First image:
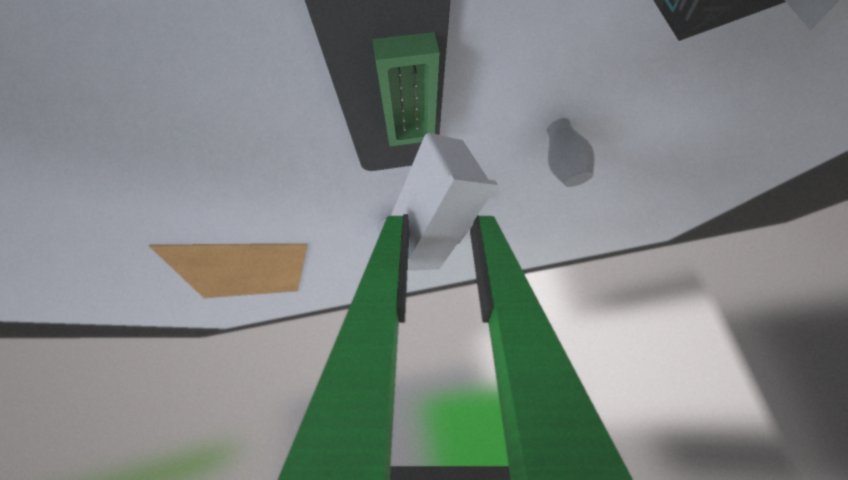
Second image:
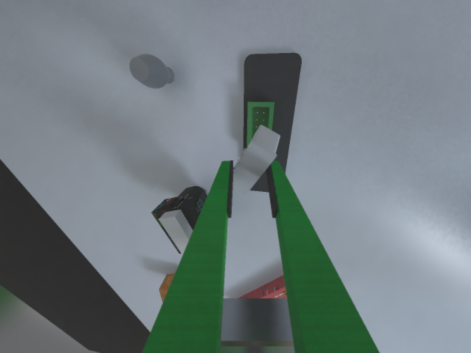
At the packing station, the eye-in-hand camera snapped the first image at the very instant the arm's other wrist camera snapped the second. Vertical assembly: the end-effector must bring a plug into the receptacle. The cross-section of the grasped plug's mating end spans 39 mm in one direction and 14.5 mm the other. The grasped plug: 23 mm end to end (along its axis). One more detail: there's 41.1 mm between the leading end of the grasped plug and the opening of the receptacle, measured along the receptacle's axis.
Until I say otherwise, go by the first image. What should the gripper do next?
Tilt the plug's back end 10° left and 16° farther from the camera, pivoting on its leading end. Twist it 27° counterclockwise, as seen from its back end. Shift the plug 1 mm right and 7 mm farther from the camera. Then guide it straight in.
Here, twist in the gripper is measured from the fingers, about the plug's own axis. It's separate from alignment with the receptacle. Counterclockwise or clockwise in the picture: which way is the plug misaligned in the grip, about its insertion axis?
clockwise
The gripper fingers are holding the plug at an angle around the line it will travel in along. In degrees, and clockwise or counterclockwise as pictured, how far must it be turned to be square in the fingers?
23 degrees, counterclockwise
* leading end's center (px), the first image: (423, 184)
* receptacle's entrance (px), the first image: (410, 107)
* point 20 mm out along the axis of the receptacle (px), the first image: (417, 146)
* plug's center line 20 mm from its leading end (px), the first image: (442, 225)
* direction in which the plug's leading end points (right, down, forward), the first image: [-0.30, -0.77, 0.56]
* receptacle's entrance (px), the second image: (259, 130)
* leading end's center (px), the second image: (256, 151)
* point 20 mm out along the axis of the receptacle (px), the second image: (257, 135)
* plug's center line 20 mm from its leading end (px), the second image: (249, 169)
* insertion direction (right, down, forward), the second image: [0.17, -0.45, 0.88]
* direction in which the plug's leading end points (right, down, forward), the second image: [0.30, -0.66, 0.69]
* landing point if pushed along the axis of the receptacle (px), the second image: (260, 137)
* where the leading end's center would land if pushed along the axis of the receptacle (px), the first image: (406, 95)
